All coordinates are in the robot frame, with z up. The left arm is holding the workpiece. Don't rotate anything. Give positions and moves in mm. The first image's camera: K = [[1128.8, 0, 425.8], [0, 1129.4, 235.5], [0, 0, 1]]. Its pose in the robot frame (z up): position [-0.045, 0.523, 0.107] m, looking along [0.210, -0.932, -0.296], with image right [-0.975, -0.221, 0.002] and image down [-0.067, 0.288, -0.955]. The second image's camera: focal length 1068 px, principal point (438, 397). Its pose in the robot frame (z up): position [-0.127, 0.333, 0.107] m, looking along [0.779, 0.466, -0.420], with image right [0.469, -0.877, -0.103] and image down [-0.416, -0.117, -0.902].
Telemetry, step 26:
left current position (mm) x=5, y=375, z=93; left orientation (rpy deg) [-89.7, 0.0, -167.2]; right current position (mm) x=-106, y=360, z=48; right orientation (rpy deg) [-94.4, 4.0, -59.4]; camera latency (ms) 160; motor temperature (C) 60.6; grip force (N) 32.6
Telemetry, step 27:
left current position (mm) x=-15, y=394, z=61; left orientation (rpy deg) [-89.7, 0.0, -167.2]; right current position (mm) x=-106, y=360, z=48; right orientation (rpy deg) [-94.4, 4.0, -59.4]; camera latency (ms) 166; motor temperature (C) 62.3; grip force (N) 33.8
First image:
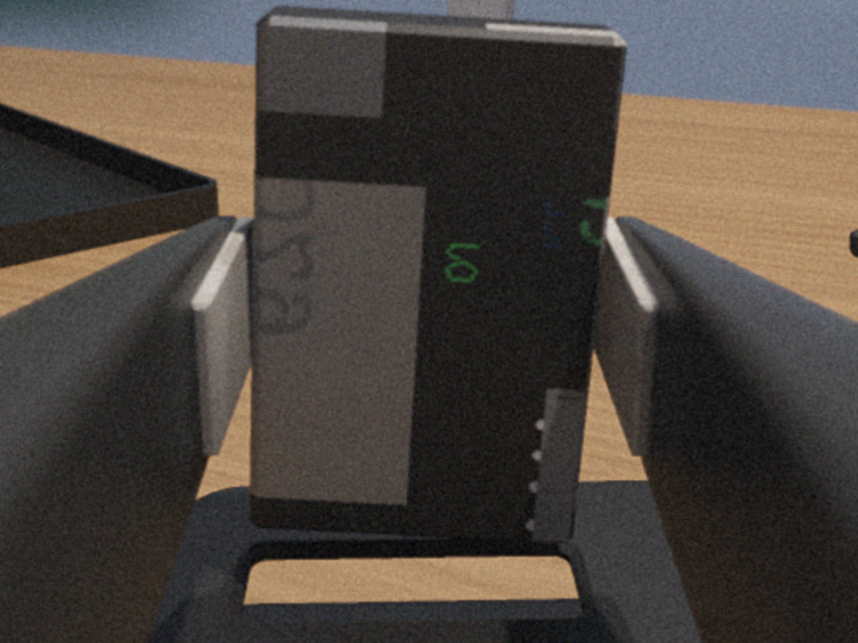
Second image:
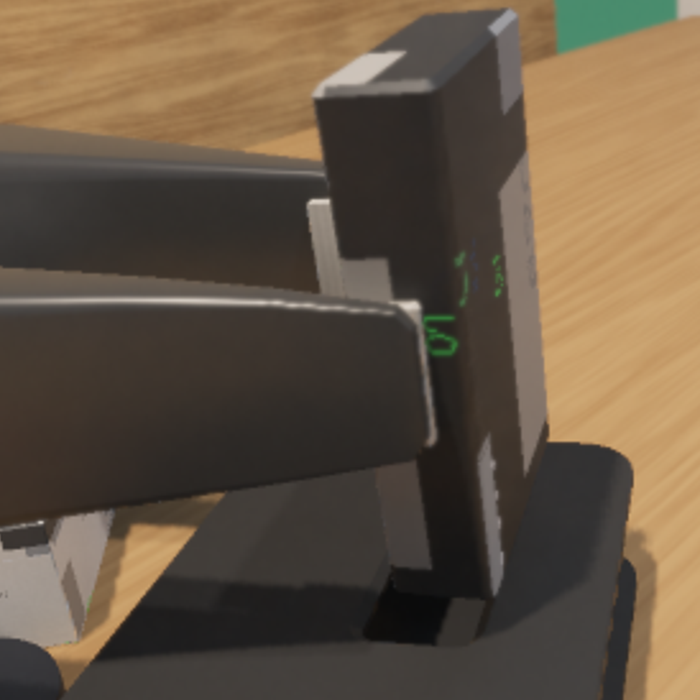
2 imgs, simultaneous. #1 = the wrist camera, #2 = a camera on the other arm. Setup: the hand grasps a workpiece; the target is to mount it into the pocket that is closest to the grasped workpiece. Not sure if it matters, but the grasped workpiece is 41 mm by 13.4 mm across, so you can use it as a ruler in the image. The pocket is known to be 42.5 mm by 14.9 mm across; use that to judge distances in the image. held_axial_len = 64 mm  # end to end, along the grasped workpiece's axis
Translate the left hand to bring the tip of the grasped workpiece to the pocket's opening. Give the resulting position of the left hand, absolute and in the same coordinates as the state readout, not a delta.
x=-16, y=399, z=54

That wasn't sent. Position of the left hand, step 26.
x=5, y=375, z=93
